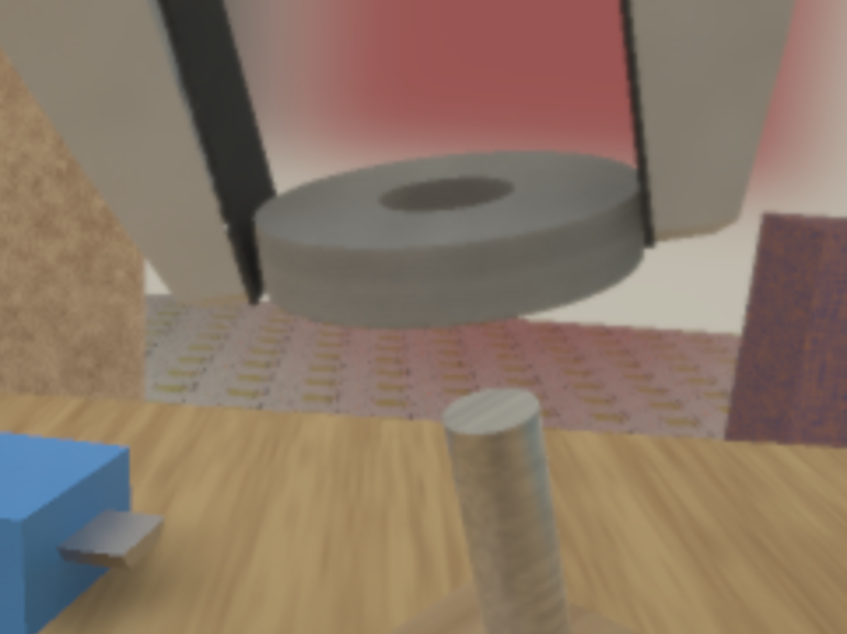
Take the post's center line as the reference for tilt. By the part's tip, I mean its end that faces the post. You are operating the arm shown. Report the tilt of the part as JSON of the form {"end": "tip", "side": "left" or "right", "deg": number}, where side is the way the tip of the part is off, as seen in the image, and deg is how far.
{"end": "tip", "side": "left", "deg": 5}
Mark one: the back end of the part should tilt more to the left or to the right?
left
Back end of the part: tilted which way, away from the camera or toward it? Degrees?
Away from the camera, 4°
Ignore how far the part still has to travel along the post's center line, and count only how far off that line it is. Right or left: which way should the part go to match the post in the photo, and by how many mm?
Right, 1.5 mm
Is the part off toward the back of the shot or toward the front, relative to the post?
Toward the front
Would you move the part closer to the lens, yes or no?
No
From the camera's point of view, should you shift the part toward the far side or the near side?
The far side
